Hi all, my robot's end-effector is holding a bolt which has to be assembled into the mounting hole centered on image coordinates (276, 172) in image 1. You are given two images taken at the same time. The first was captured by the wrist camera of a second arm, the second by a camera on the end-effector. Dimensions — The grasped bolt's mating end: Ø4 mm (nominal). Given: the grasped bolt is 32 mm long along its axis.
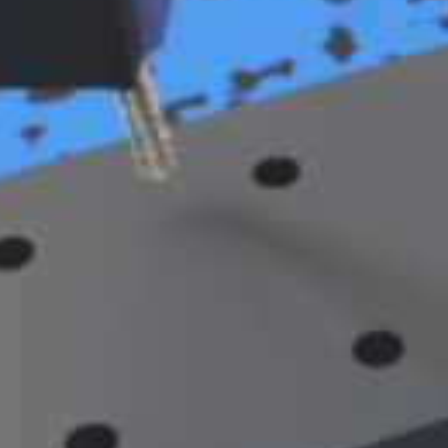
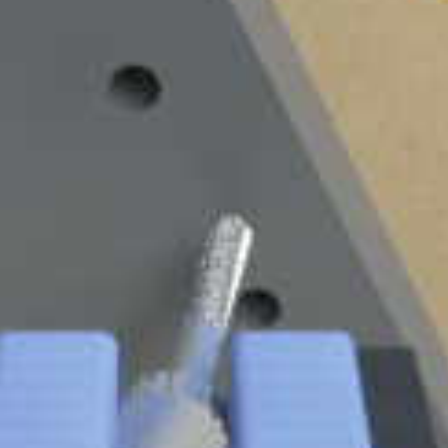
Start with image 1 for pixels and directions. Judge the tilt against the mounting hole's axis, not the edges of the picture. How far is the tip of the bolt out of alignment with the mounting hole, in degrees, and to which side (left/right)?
3 degrees, right
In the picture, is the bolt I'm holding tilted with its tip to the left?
No
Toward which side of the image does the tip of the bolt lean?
Right
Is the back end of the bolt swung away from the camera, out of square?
No
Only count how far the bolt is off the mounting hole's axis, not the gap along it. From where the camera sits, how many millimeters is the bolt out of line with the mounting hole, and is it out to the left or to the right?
11.8 mm, to the left
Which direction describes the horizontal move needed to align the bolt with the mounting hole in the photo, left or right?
Right
